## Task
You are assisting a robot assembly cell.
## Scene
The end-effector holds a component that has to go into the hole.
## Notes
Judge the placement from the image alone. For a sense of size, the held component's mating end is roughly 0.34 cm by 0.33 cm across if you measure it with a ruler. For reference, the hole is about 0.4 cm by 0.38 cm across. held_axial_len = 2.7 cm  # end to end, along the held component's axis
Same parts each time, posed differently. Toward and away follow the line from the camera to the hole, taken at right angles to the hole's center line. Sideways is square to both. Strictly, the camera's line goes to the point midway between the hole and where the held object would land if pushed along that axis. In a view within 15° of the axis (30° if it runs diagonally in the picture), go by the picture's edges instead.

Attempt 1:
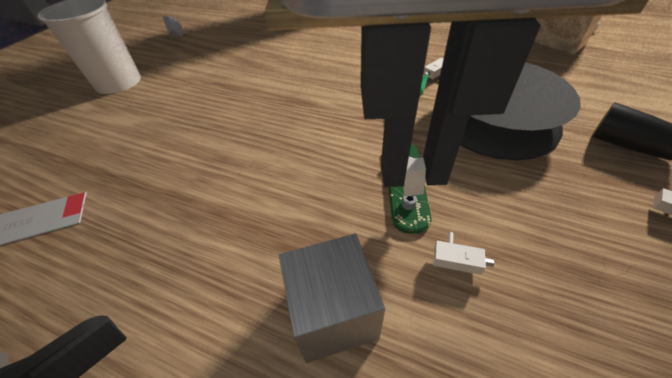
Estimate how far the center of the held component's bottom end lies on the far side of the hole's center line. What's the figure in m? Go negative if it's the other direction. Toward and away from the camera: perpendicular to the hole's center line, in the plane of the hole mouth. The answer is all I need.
0.001

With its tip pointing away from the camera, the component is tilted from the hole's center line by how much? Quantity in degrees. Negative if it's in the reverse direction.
8.6

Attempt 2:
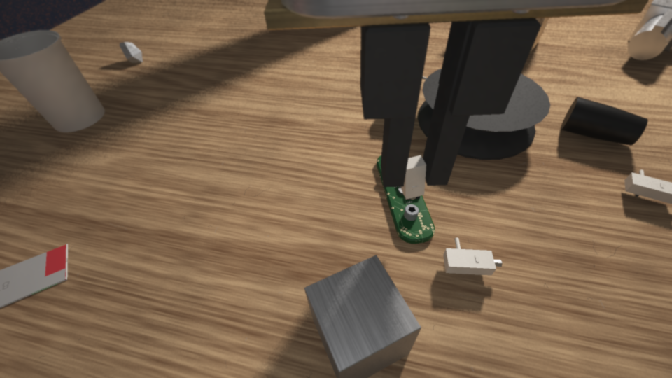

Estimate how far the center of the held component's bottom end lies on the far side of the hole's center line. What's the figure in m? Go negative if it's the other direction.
0.000

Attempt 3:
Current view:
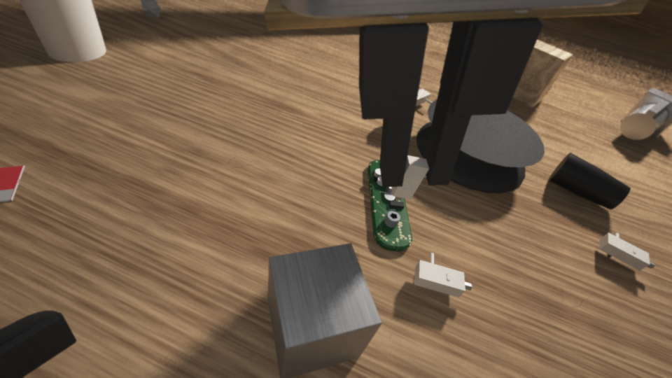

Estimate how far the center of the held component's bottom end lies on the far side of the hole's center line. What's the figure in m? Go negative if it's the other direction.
0.003

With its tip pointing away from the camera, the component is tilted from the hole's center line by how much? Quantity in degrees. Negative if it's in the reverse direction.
-2.0

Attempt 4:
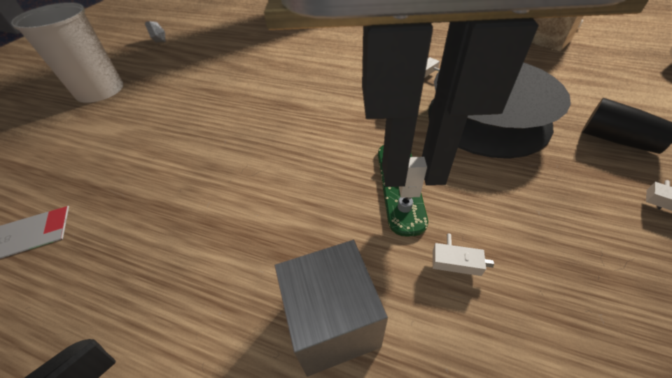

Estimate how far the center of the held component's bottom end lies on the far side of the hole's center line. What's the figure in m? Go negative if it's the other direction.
0.002

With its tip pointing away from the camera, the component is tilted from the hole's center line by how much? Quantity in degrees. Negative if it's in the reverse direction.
0.0

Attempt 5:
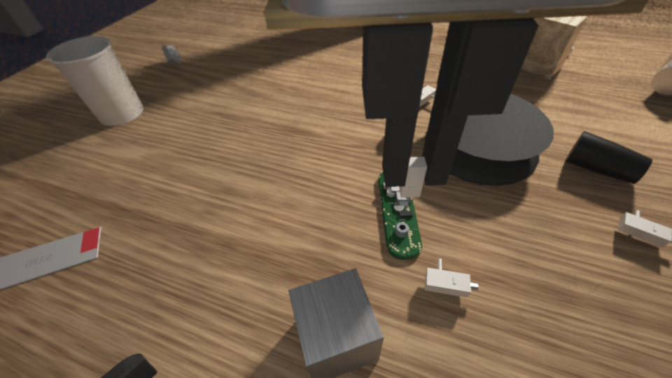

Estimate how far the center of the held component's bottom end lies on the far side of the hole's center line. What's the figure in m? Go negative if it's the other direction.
0.000

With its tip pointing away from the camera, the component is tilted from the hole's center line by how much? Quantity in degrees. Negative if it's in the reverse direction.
0.0
